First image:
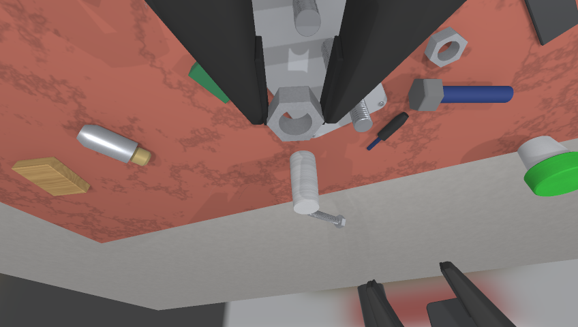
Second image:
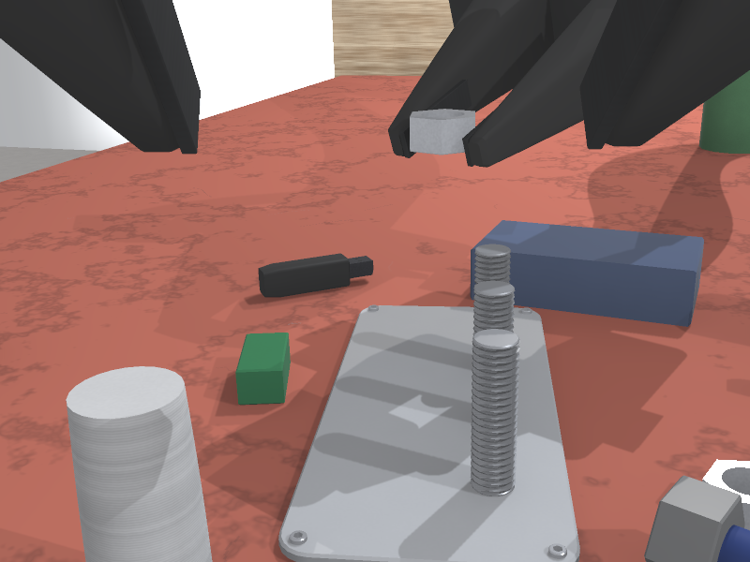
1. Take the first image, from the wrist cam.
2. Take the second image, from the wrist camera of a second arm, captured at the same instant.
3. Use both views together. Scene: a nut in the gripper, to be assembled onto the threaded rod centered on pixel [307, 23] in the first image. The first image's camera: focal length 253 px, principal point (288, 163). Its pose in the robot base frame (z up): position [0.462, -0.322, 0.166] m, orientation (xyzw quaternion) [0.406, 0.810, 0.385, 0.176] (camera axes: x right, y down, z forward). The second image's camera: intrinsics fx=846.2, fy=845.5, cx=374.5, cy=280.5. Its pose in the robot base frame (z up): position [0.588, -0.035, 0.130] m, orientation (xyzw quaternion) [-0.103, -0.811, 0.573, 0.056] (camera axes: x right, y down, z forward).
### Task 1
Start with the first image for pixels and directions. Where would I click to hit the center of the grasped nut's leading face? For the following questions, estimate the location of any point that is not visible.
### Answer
(294, 106)

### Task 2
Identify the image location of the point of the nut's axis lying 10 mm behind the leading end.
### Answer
(295, 122)

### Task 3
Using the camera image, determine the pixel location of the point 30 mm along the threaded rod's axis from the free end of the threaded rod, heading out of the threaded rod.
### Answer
(314, 57)

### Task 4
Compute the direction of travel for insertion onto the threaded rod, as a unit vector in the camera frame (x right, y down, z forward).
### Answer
[-0.03, -0.77, 0.64]

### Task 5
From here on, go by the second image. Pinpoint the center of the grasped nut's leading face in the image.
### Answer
(443, 148)

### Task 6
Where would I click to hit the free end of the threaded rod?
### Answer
(492, 249)

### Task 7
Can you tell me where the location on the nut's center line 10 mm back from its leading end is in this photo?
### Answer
(443, 114)

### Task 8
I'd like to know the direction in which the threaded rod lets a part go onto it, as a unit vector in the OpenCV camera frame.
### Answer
[0.03, 0.94, 0.34]

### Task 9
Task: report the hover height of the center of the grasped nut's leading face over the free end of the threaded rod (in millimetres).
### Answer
36

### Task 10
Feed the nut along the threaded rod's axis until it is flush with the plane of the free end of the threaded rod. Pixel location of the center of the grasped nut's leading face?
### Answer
(443, 259)

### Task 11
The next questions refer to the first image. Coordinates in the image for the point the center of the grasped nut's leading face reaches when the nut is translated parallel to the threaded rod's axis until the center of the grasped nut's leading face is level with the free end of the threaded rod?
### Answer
(291, 62)

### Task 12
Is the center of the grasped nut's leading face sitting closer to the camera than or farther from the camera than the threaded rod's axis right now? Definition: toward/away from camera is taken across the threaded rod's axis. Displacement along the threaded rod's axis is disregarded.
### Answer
farther

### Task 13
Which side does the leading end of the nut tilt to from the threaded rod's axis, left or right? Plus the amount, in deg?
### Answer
0°

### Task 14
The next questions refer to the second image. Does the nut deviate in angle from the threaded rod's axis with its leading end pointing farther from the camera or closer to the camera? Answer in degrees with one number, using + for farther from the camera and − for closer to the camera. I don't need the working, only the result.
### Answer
0
